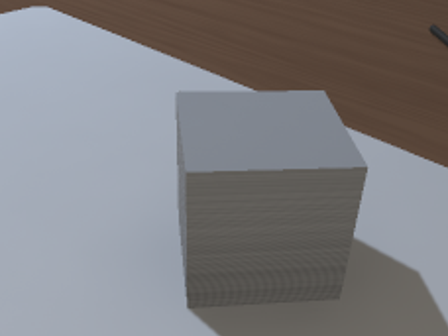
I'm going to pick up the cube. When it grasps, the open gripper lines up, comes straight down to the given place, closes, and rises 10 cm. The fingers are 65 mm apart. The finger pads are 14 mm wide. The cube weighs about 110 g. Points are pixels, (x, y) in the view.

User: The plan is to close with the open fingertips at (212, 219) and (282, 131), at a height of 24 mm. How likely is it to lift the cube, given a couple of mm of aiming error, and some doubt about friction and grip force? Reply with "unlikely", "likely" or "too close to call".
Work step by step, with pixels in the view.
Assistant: Way in: a finger hits the cube at (234, 153).
Answer: unlikely
